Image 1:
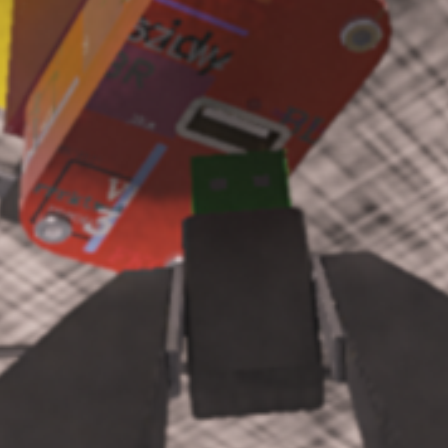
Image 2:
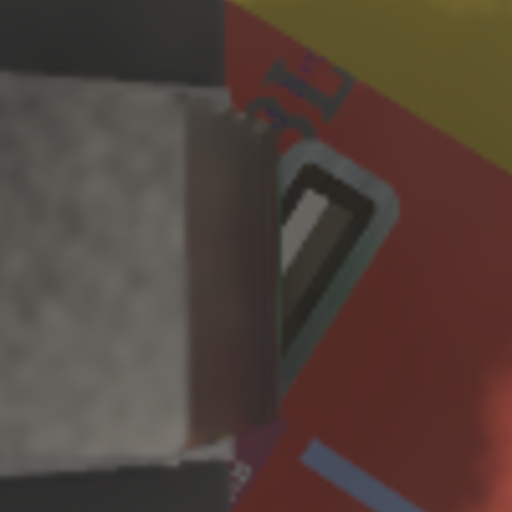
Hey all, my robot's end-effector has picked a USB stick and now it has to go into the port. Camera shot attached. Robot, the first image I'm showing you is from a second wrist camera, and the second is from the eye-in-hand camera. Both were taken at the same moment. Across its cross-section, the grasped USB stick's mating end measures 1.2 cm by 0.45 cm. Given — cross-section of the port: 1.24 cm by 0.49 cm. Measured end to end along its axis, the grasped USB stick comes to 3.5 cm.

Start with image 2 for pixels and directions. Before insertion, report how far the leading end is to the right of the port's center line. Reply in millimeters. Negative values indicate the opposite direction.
-1
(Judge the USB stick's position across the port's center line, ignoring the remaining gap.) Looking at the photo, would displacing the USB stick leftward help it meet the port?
No
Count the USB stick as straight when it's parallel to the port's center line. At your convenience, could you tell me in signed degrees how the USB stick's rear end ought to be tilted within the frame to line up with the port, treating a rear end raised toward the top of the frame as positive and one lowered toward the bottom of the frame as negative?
+2.4°
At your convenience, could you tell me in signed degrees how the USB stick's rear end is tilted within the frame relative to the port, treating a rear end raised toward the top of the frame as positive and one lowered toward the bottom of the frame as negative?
-2.4°
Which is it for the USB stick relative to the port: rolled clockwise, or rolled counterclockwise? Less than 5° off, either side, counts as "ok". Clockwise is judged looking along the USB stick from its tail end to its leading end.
counterclockwise
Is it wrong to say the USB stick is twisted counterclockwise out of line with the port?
No
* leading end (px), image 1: (238, 163)
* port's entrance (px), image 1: (233, 130)
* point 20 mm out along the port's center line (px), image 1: (249, 242)
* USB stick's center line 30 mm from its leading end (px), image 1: (254, 356)
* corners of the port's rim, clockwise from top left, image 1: (201, 103), (282, 133), (264, 157), (183, 128)
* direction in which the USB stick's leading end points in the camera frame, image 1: [-0.08, -0.63, 0.77]
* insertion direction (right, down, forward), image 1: [-0.13, -0.64, 0.76]
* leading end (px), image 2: (239, 272)
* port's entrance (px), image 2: (283, 276)
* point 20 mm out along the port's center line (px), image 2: (220, 259)
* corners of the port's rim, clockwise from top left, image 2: (306, 158), (381, 205), (260, 394), (187, 346)
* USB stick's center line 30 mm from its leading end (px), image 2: (111, 273)
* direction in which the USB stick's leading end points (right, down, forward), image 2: [0.24, 0.04, 0.97]
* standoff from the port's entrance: 8 mm
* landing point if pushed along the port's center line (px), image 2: (262, 278)
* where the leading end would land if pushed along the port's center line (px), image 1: (232, 124)
